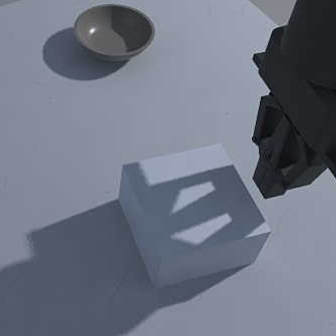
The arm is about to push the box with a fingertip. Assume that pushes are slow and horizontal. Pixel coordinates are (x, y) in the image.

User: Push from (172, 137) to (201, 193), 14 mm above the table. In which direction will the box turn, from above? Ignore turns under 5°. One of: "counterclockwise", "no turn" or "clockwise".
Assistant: clockwise
